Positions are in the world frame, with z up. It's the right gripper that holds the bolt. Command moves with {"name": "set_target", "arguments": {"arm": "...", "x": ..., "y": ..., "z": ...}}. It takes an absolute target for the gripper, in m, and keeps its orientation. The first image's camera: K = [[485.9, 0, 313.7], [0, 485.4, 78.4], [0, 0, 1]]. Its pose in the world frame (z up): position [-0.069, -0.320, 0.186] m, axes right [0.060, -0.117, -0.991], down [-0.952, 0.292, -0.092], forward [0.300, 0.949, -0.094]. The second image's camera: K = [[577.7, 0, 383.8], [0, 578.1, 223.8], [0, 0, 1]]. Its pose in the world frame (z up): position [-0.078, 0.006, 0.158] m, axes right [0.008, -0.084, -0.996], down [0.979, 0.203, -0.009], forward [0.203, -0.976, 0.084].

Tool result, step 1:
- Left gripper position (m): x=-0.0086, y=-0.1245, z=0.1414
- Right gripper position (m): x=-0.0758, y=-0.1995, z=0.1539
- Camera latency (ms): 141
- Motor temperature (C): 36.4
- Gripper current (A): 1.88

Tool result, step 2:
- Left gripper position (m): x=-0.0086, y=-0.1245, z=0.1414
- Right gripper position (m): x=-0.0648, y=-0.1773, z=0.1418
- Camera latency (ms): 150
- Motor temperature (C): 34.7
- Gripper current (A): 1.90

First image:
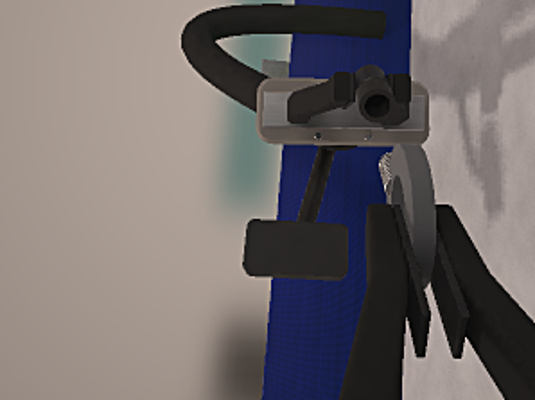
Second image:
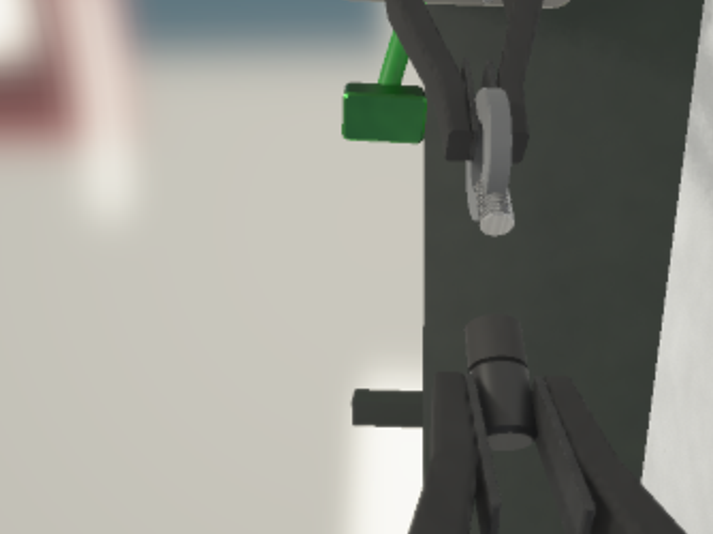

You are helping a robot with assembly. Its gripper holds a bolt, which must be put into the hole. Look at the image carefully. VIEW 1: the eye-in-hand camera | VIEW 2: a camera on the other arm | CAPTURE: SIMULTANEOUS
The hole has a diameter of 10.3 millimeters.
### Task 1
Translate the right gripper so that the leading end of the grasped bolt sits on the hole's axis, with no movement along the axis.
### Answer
{"name": "set_target", "arguments": {"arm": "right", "x": -0.0574, "y": -0.1830, "z": 0.1452}}

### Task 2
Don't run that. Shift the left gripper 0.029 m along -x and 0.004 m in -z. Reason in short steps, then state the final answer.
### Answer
Now at x=-0.0086, y=-0.1245, z=0.1414
Move by x=-0.0290, y=0.0000, z=-0.0040
x: -0.0086 - 0.0290 = -0.0376
y: -0.1245 + 0.0000 = -0.1245
z: 0.1414 - 0.0040 = 0.1374
Answer: {"name": "set_target", "arguments": {"arm": "left", "x": -0.0376, "y": -0.1245, "z": 0.1374}}
